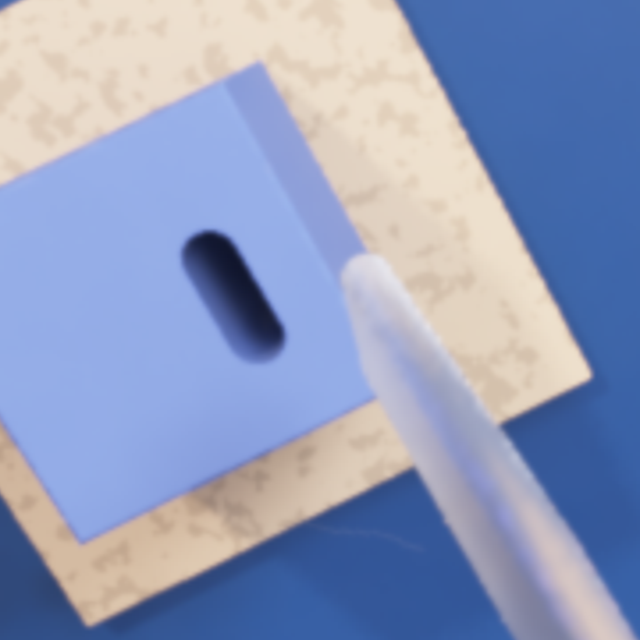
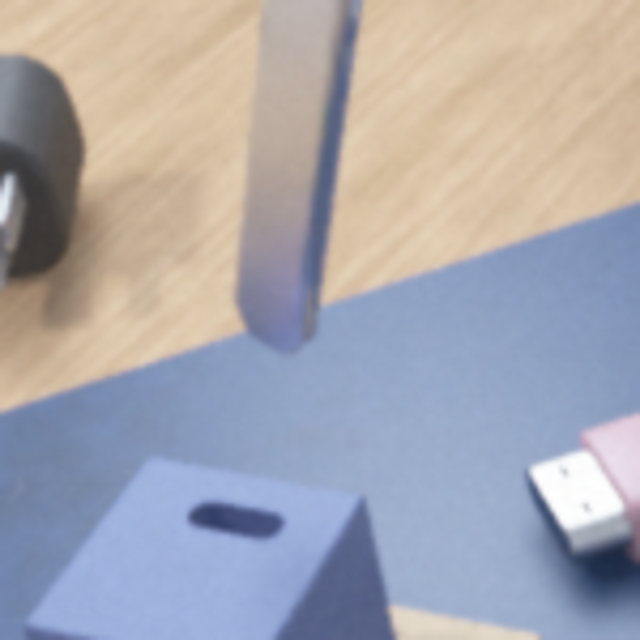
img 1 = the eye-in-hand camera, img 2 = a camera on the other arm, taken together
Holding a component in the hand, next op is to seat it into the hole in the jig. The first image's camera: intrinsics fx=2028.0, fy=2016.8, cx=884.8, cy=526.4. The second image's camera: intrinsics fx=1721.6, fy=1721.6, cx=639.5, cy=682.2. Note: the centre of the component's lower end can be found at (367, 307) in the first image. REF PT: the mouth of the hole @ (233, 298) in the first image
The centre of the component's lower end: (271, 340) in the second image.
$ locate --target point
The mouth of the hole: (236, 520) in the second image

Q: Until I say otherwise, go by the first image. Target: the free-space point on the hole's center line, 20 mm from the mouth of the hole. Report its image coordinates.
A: (209, 337)
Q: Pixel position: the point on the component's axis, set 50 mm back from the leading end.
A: (526, 562)
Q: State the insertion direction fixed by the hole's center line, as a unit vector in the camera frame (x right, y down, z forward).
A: [-0.20, -0.28, 0.94]
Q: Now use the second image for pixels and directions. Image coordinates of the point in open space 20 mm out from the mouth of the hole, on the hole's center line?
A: (200, 400)
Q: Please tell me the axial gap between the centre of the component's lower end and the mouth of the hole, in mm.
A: 20.3 mm
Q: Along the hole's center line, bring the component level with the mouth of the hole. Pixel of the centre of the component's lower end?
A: (301, 462)
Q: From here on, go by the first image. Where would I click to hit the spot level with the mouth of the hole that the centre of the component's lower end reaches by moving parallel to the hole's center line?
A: (376, 270)
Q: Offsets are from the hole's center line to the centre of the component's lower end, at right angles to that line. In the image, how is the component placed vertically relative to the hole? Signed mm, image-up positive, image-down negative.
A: +2.2 mm
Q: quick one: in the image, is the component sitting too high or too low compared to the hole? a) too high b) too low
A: a
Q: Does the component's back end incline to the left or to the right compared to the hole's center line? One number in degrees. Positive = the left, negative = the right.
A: -13
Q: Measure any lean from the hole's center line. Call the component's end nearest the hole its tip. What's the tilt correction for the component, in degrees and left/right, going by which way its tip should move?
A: 13° right
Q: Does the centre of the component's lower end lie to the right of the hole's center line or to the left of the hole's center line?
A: right
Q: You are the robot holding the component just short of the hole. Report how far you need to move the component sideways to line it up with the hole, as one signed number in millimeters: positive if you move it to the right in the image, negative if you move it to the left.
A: -13.2 mm
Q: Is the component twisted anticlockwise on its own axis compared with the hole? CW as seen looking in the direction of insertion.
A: no
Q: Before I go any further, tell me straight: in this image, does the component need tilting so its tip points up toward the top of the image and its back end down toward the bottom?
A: No
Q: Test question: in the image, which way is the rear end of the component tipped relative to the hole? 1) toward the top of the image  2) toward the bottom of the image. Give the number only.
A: 2
